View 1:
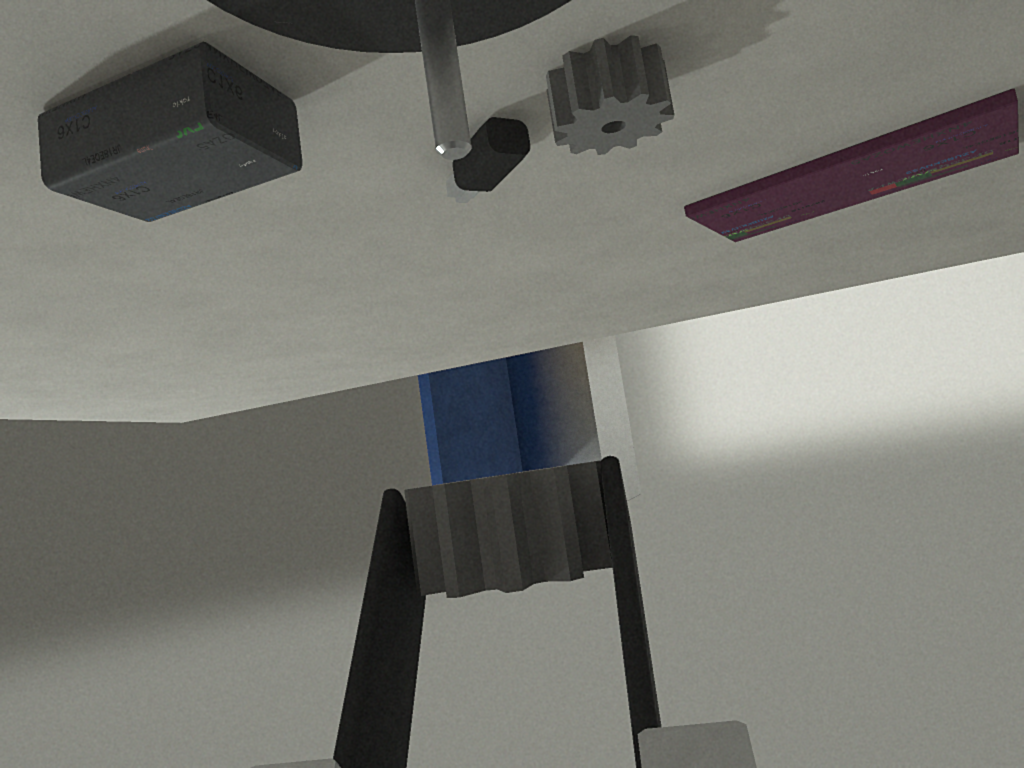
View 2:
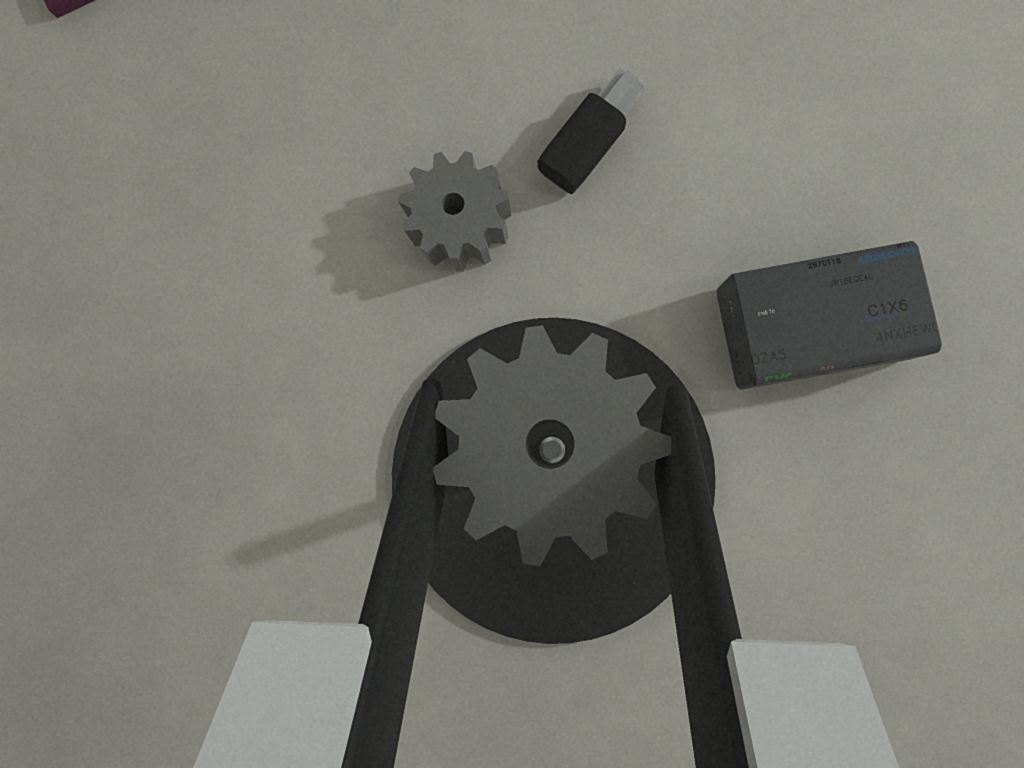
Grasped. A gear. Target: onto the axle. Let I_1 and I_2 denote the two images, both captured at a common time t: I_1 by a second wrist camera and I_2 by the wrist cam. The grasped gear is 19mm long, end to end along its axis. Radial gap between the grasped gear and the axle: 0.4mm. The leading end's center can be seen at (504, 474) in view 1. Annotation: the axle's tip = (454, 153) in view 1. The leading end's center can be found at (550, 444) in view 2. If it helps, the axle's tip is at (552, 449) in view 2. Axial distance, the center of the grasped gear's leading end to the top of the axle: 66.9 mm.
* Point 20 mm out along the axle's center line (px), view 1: (467, 246)
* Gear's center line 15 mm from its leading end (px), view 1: (515, 551)
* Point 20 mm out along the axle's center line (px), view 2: (552, 450)
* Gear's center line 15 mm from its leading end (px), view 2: (549, 444)
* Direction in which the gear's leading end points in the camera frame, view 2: [0.05, 0.10, 0.99]
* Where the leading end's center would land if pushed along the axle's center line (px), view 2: (550, 445)
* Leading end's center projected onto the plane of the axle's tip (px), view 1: (458, 155)
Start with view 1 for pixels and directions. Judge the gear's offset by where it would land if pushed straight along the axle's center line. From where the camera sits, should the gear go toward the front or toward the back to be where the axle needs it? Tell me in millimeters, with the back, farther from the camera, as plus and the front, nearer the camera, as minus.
-1 mm
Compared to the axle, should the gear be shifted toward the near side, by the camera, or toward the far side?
Toward the near side, 1 mm.
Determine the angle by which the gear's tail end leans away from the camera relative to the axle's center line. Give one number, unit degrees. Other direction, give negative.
0
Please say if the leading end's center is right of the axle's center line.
Yes
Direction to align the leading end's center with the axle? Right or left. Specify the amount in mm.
Left, 1 mm
